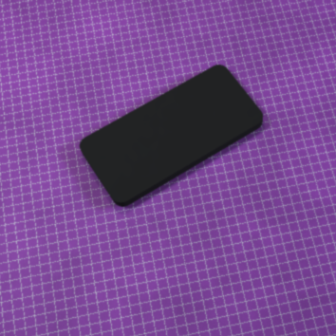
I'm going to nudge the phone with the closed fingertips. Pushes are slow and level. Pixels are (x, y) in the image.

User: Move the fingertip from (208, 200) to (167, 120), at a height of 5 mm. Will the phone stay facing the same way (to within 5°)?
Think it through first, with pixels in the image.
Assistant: In the image, it goes mostly up.
The center of mass is at (172, 132).
The push's line passes through the center of mass.
Pushing up, through the center of mass, slides it with almost no turn.
Answer: Yes
